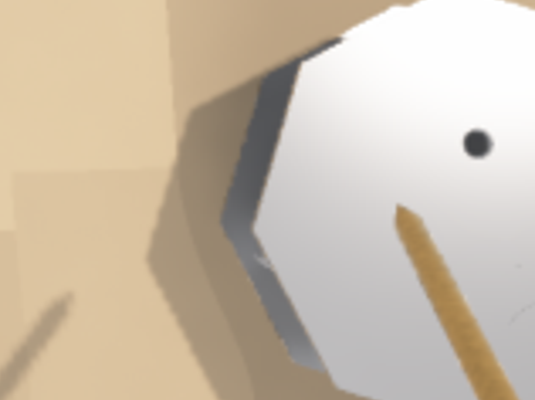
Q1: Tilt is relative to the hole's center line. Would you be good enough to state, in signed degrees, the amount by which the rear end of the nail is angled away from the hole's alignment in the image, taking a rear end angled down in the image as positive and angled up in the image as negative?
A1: +25°

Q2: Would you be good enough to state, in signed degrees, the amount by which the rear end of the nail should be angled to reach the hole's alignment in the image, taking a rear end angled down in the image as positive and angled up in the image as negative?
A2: -25°

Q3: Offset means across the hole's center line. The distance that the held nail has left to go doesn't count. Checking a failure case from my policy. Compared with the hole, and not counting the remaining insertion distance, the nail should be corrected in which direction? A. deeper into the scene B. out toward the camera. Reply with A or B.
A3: A

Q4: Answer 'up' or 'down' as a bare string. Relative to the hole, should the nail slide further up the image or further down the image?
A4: up

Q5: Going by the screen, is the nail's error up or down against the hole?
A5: The error is down on the screen.

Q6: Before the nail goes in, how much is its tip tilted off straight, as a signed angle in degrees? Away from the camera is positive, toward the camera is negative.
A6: +4°
